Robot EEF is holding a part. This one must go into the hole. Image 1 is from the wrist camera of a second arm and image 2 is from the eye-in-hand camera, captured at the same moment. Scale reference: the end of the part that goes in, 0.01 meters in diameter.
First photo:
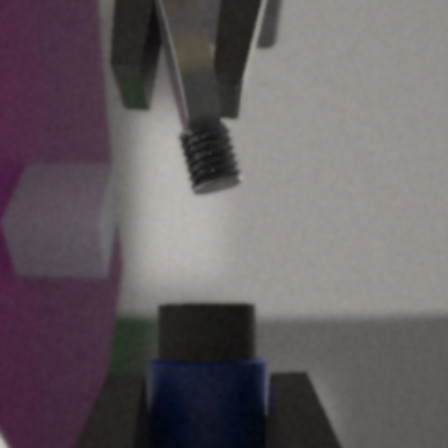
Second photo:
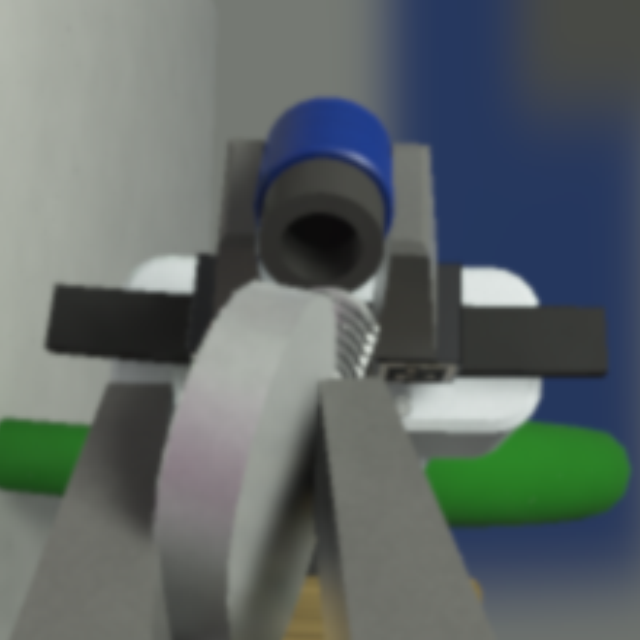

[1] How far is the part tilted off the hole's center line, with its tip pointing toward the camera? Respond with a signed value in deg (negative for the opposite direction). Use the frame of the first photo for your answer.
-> -4
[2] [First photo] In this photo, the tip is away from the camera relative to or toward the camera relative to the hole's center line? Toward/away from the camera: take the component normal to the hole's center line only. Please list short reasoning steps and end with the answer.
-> The first photo: tip at (217, 187), hole at (206, 305)
The second photo: tip at (334, 321), hole at (320, 247)
Let g be the gap along the axis, d the offset away from the first photo's camera, and s the offset to the right in the first photo
s ≈ 2.3 mm
In the first photo it looks 21.6 mm out along the axis: 1.0 g - 0.05 d = 21.6
In the second photo it looks 7.7 mm out along the axis: 0.55 g - 0.83 d - 0.03 s = 7.7
Solving: g = 21.9 mm, d = 5.1 mm
So: away
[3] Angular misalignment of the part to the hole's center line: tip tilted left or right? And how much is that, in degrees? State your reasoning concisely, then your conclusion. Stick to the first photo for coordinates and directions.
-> Tip at (217, 187)
30 mm back along its center line: (180, 45)
If it were straight, that would be at (214, 46)
The difference has a component of 33.6 px left
At about 4.96 px/mm, that's 33.6 / 4.96 = 6.8 mm
Its rear end leans asin(6.8 / 30) = 13° that way, so its tip points right
So: right, 13 deg
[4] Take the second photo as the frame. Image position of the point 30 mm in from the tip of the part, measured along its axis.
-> (237, 544)
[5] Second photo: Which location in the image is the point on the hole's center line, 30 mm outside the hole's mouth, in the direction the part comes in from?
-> (306, 406)
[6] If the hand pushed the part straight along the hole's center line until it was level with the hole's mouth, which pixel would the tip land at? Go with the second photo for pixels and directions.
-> (340, 214)
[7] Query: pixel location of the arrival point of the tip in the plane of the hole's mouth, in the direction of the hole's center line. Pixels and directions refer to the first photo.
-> (219, 306)
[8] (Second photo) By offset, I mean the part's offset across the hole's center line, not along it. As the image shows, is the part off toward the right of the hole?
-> Yes
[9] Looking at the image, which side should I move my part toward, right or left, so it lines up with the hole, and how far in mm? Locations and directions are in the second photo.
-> Left, 2.2 mm
